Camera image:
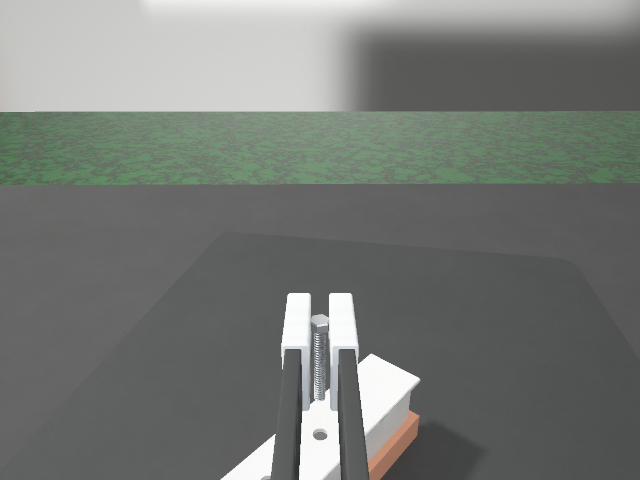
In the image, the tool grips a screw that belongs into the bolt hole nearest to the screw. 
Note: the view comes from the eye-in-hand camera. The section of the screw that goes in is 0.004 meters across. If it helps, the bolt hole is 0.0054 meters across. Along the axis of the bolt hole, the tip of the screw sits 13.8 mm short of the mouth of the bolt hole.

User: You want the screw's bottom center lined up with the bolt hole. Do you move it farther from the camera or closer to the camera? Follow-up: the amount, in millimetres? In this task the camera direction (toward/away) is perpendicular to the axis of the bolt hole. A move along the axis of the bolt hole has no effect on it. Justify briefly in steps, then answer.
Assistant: Bottom at (319, 398), bolt hole at (320, 434)
Gap along the axis ≈ 13.8 mm
Pushed straight in, it lands at (319, 427)
Its miss has a component of 7.0 px farther from the camera
Scale that way ≈ 2.22 px/mm
Offset = 7.0 / 2.22 = 3.2 mm
So: Closer, 3.2 mm
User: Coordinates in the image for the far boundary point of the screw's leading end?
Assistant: (319, 394)
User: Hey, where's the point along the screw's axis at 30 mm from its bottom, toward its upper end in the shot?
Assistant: (319, 326)
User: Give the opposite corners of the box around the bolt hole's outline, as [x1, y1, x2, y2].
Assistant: [312, 428, 328, 440]
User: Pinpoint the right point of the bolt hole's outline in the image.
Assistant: (328, 434)
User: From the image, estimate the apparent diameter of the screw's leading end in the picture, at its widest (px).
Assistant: 11 px
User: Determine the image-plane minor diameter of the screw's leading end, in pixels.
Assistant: 8 px
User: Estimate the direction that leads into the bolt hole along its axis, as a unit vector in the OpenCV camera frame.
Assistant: [0.00, 0.91, 0.42]
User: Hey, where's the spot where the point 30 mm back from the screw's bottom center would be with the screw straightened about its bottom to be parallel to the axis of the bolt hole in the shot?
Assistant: (319, 326)
